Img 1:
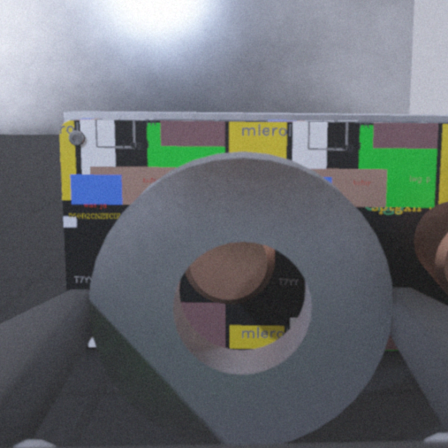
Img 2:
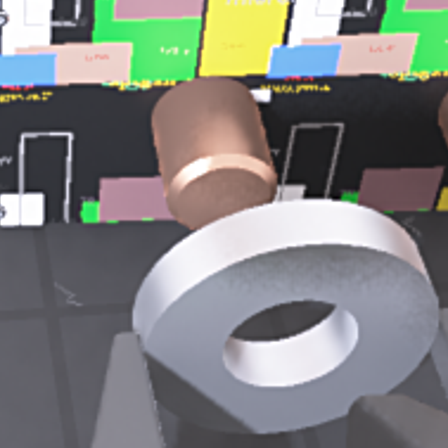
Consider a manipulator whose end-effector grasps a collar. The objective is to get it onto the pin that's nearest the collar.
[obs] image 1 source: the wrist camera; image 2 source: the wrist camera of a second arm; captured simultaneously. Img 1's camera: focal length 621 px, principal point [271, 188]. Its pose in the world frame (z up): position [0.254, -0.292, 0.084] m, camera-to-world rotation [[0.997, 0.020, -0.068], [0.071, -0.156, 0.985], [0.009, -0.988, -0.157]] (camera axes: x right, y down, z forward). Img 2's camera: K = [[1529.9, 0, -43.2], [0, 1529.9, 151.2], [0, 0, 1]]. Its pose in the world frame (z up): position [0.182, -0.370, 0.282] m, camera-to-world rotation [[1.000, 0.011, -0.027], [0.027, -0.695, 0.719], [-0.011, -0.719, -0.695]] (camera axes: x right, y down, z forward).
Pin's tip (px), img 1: [228, 262]
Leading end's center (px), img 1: [242, 290]
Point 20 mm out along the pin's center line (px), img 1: [221, 285]
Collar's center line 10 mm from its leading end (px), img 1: [242, 306]
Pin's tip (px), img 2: [223, 200]
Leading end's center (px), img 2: [276, 300]
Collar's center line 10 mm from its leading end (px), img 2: [288, 338]
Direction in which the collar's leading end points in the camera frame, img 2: [-0.09, -0.69, 0.72]
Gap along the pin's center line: 31.5 mm
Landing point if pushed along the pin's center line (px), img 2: [249, 190]
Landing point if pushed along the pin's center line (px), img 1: [249, 252]
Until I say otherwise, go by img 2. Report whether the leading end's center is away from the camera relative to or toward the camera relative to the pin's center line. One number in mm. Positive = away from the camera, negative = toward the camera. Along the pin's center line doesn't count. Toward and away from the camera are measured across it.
-1.2
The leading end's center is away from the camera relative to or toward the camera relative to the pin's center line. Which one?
Toward
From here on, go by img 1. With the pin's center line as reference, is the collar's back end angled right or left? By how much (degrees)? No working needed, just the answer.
3° right
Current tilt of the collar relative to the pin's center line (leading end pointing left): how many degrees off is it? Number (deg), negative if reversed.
3
